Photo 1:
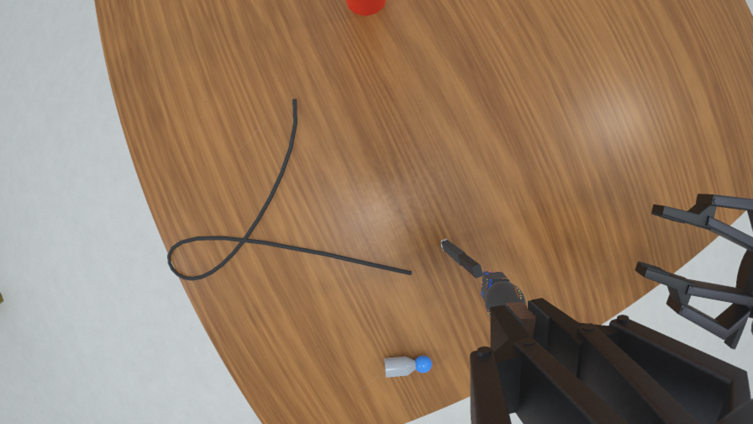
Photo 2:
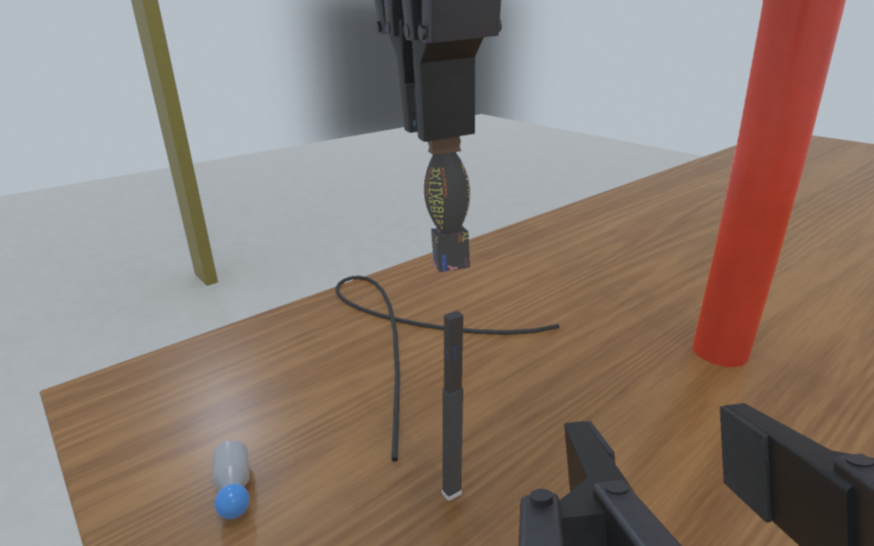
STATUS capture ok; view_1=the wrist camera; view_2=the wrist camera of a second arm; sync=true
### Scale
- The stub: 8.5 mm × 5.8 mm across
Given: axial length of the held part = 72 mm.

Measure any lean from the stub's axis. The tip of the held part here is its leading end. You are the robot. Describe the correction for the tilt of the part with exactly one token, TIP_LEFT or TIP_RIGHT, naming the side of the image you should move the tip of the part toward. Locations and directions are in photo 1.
TIP_LEFT
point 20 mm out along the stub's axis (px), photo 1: [486, 278]
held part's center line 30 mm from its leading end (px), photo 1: [502, 299]
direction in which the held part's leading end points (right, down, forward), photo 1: [0.10, -0.09, 0.99]
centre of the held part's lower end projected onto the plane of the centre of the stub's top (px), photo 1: [479, 273]
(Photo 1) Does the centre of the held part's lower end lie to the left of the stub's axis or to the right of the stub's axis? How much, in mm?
right, 1.2 mm
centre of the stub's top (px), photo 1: [477, 271]
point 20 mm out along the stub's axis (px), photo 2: [453, 278]
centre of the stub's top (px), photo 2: [453, 315]
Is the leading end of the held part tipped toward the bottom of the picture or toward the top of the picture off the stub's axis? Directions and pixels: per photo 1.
up
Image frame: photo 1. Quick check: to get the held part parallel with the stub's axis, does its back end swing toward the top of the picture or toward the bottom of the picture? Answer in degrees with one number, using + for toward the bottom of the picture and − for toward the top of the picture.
-2
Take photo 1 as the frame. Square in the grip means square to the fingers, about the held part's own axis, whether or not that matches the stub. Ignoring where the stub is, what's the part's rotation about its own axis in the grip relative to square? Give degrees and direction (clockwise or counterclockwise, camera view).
8° clockwise
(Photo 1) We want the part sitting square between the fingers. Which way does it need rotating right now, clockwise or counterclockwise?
It needs rotating counterclockwise, by 8°.
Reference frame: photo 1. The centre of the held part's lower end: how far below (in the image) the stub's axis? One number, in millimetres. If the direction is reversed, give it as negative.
1.5
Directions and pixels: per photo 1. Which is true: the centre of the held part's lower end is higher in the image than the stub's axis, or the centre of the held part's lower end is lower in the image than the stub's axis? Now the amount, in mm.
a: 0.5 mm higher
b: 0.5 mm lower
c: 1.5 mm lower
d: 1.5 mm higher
c
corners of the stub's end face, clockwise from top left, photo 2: [442, 315], [457, 310], [464, 315], [449, 320]
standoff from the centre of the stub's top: 27.4 mm
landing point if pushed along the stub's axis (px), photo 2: [451, 316]
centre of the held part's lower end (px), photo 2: [451, 265]
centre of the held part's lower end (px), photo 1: [491, 283]
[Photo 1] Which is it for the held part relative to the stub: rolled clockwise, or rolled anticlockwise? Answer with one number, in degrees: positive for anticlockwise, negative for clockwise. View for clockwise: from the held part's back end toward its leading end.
-19
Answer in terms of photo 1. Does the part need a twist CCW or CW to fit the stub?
It needs a 19° twist CCW.
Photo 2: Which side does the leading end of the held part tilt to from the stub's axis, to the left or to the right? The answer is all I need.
right
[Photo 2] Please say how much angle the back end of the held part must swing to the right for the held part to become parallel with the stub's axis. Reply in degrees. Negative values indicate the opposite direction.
4
